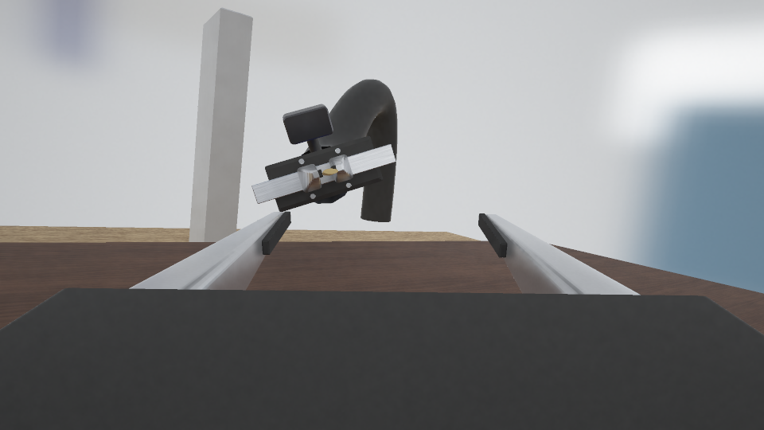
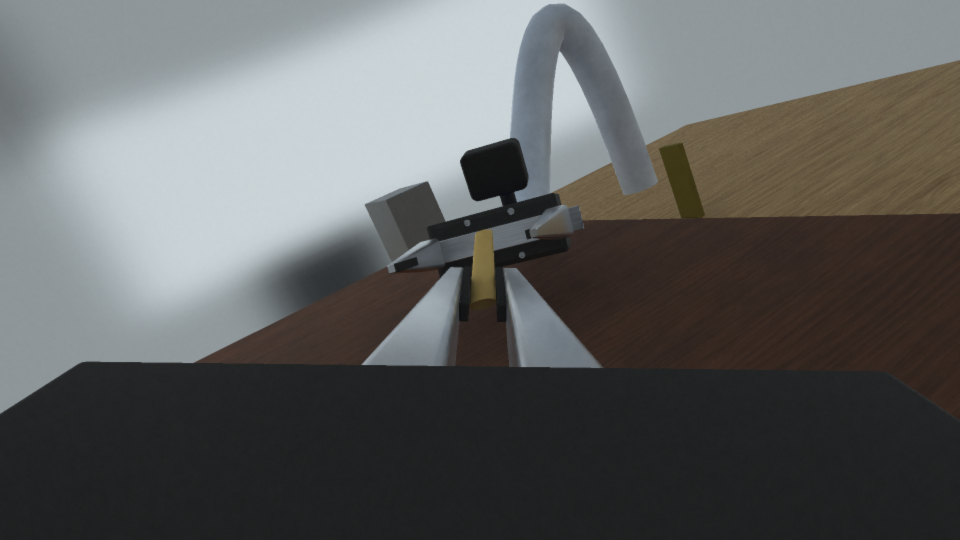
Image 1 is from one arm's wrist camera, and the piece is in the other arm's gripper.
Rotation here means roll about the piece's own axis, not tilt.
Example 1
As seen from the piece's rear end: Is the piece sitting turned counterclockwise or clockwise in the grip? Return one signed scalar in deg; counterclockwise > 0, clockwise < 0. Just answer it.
15

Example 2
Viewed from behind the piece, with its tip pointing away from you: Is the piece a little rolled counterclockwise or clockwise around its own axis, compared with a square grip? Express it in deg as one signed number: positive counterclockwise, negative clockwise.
15

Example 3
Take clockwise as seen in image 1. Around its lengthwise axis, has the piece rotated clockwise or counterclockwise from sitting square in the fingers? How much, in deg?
clockwise, 15°
